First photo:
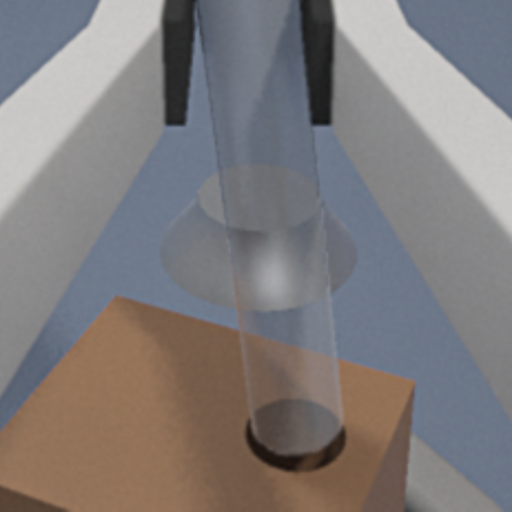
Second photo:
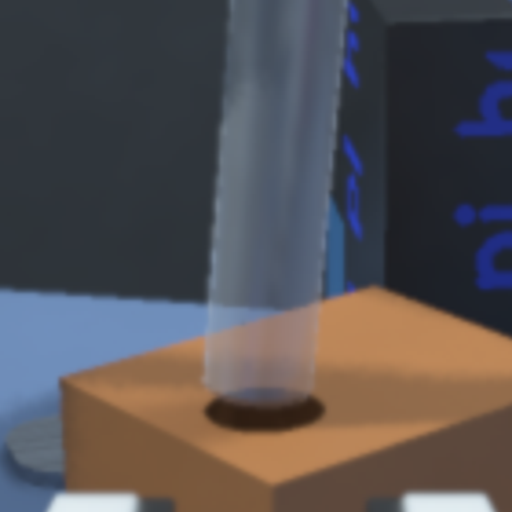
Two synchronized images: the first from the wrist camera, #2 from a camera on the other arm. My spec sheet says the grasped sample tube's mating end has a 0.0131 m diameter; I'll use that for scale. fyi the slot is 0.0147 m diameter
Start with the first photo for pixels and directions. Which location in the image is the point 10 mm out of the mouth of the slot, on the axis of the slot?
(297, 379)
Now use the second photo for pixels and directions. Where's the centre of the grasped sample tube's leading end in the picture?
(257, 392)
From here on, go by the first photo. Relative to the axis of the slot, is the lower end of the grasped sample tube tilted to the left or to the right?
right
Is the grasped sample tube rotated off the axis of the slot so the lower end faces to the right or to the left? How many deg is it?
7.3° right
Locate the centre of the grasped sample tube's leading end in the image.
(297, 426)
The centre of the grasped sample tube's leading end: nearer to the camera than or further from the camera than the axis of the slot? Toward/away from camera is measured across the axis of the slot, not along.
nearer
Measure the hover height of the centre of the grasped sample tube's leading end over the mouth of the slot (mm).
2.2
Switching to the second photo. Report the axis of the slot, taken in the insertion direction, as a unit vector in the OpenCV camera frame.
[0.01, 0.89, 0.45]
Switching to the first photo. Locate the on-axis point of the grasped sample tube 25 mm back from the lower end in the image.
(280, 278)
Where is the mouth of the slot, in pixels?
(295, 434)
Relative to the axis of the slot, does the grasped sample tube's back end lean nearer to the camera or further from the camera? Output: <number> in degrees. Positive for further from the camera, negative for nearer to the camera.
1.7
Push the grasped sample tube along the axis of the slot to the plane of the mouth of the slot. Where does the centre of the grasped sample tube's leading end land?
(297, 438)
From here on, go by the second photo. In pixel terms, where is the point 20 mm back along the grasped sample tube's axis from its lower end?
(270, 229)
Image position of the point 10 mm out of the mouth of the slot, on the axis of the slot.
(263, 332)
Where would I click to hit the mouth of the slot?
(264, 410)
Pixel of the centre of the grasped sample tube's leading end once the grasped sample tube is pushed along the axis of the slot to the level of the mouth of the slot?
(257, 409)
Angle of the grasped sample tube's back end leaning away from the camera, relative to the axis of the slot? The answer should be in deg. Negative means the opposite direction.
5.2
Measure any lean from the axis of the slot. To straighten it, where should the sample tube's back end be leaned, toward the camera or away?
It should be leaned toward the camera.
